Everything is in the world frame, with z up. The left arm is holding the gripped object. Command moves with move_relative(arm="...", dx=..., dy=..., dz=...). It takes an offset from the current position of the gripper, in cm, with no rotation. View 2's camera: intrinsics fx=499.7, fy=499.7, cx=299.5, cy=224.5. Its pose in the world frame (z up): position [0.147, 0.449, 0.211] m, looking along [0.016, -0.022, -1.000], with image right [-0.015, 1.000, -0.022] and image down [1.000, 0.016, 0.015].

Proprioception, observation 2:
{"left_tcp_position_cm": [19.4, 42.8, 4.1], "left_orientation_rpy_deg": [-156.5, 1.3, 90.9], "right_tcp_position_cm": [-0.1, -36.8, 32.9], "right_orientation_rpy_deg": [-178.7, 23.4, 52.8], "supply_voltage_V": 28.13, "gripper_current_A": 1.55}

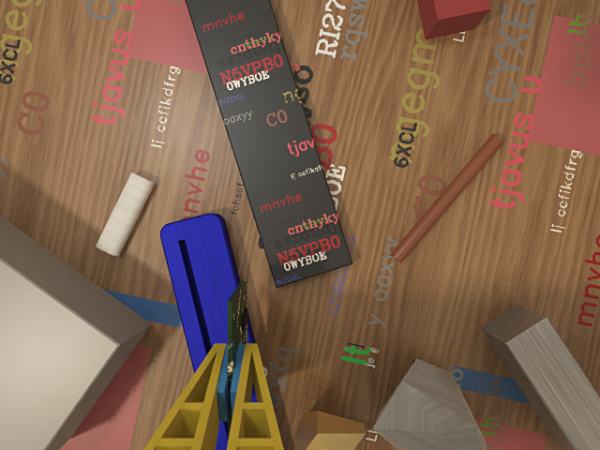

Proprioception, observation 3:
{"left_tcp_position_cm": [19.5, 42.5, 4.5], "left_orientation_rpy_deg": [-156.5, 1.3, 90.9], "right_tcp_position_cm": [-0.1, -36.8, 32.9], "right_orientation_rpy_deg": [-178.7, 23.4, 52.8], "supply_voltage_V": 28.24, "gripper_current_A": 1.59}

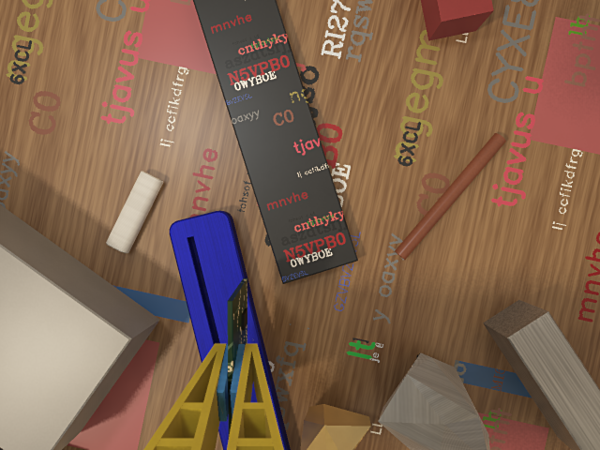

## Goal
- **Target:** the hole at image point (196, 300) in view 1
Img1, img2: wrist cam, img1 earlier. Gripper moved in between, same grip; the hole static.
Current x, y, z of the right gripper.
[-0.1, -36.8, 32.9]
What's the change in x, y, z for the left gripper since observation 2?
[0.1, -0.3, 0.4]
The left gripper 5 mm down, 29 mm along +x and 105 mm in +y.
move_relative(arm="left", dx=2.9, dy=10.5, dz=-0.5)
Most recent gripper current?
1.59 A
